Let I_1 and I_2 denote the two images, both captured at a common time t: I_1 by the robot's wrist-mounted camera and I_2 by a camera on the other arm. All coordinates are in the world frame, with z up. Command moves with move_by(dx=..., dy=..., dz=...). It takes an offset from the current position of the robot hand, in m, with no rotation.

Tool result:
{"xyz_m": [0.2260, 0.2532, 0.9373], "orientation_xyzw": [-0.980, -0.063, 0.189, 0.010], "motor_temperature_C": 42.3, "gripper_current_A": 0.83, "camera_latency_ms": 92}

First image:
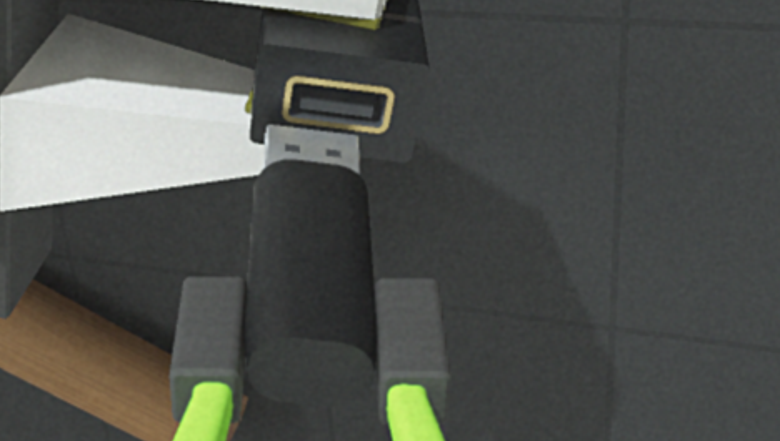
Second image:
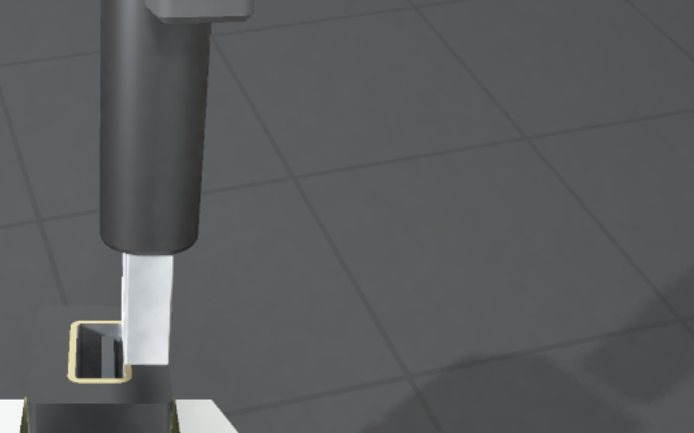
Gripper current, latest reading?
0.83 A
